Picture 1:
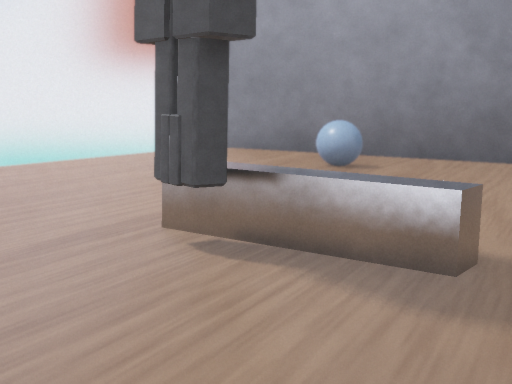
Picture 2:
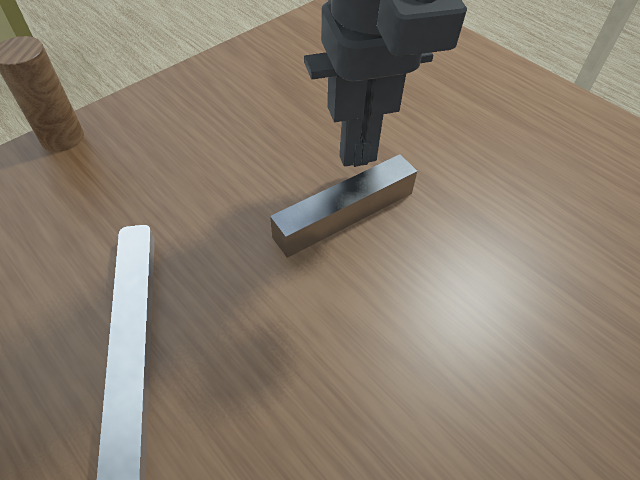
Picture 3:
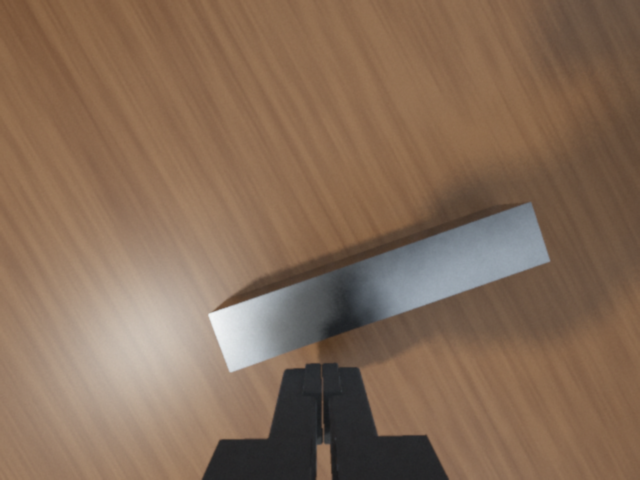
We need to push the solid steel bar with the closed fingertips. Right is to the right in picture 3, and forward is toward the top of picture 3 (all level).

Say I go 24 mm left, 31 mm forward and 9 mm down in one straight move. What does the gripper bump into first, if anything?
The solid steel bar
